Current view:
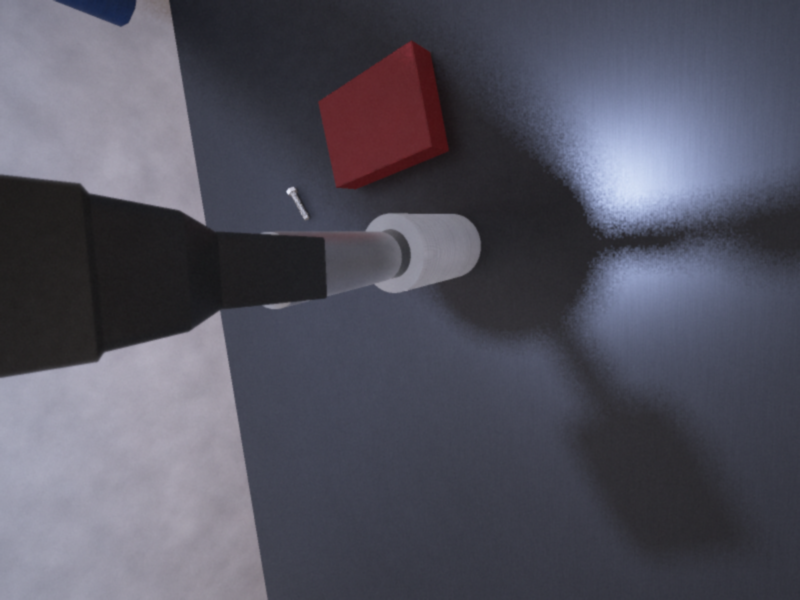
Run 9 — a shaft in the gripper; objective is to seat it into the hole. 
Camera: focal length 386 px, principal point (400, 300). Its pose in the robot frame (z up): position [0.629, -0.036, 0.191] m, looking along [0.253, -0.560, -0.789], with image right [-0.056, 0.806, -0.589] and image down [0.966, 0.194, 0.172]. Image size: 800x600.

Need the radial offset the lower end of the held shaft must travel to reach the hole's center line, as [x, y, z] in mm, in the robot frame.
[0.1, -2.8, 0.0]
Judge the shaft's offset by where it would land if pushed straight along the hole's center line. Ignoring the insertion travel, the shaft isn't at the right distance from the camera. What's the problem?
It's too close to the camera.
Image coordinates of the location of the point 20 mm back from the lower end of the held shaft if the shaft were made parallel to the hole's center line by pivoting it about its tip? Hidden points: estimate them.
(347, 261)
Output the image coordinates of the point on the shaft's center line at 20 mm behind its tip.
(356, 259)
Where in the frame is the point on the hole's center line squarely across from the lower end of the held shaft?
(375, 255)
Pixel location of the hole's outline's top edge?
(387, 229)
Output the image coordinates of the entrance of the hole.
(390, 254)
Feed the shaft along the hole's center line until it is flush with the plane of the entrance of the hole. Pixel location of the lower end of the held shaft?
(395, 254)
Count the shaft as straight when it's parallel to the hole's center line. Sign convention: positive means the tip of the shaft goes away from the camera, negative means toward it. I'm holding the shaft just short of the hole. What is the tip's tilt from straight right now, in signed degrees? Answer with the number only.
12
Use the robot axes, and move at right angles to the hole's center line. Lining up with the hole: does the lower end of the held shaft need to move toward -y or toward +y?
-y
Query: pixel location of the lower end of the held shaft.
(381, 256)
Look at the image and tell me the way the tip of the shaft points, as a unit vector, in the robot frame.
[0.05, -0.21, -0.98]
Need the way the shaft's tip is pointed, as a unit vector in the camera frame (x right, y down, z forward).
[0.41, -0.16, 0.90]
